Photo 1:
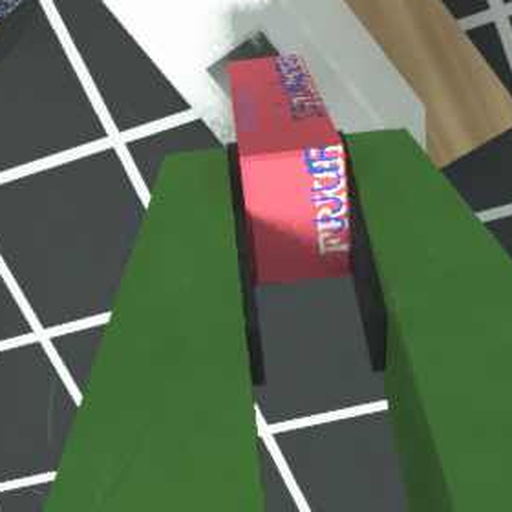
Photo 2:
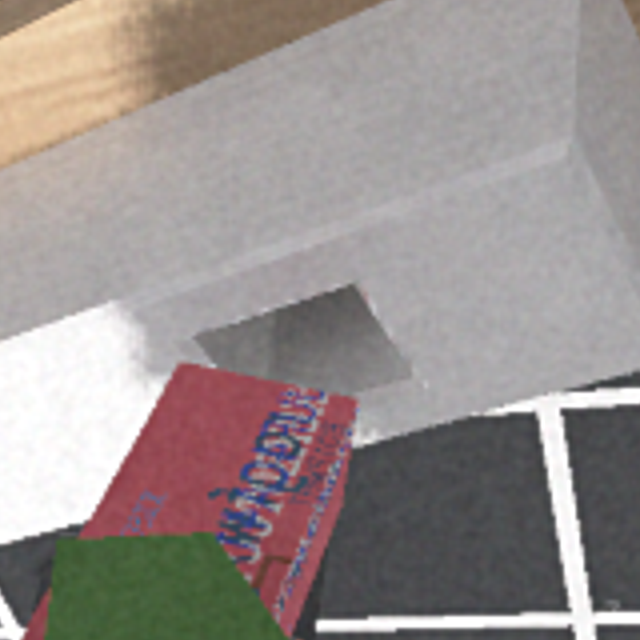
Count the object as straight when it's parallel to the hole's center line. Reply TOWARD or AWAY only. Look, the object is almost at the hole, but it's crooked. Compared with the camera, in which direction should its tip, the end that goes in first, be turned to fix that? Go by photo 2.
TOWARD
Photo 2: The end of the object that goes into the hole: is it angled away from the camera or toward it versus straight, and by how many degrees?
Away from the camera, 12°
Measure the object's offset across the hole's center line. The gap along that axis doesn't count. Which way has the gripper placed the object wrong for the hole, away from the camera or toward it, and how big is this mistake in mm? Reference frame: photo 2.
Toward the camera, 3 mm.
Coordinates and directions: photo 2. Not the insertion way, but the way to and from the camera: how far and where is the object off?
3 mm too close to the camera
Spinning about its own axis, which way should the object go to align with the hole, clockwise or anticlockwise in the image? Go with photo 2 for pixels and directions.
It should go anticlockwise.
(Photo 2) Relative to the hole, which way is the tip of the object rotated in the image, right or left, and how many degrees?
Right, 9 degrees
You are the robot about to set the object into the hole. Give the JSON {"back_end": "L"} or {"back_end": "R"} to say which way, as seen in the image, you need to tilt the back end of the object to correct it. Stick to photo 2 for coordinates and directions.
{"back_end": "R"}
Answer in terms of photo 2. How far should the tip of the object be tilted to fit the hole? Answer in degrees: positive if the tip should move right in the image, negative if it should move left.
-9°
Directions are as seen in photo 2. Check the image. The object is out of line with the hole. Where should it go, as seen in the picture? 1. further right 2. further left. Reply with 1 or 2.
1
